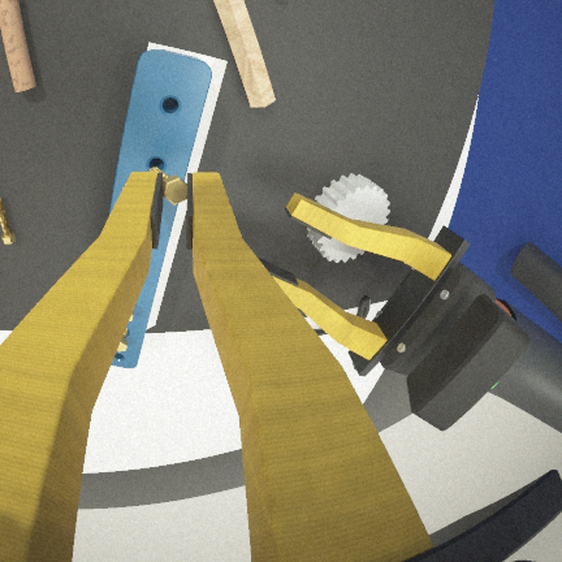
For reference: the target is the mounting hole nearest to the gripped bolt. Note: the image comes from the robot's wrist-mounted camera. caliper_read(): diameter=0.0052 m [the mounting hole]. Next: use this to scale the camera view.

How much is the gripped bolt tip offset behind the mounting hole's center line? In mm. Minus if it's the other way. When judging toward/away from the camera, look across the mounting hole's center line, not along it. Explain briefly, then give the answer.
Tip at (154, 173), mounting hole at (156, 166)
Gap along the axis ≈ 8.4 mm
Pushed straight in, it lands at (156, 164)
Its miss has a component of 1.9 px toward the viewer
Scale that way ≈ 2.8 px/mm
Offset = 1.9 / 2.8 = 0.7 mm
Final answer: -0.7
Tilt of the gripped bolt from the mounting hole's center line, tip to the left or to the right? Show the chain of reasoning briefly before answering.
Tip at (154, 173)
20 mm back along its center line: (173, 188)
If it were straight, that would be at (147, 201)
The difference has a component of 22.7 px to the right
At about 3.88 px/mm, that's 22.7 / 3.88 = 5.9 mm
Its tail end leans asin(5.9 / 20) = 17° that way, so its tip points to the left
Final answer: left
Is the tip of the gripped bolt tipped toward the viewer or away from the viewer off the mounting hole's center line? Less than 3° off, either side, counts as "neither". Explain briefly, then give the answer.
Tip at (154, 173)
20 mm back along its center line: (173, 188)
If it were straight, that would be at (147, 201)
The difference has a component of 15.9 px toward the viewer
At about 3.52 px/mm, that's 15.9 / 3.52 = 4.5 mm
Its tail end leans asin(4.5 / 20) = 13° that way, so its tip points away from the viewer
Final answer: away
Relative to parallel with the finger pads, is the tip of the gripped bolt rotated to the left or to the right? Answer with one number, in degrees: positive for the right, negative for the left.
-20
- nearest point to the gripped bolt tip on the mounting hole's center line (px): (154, 175)
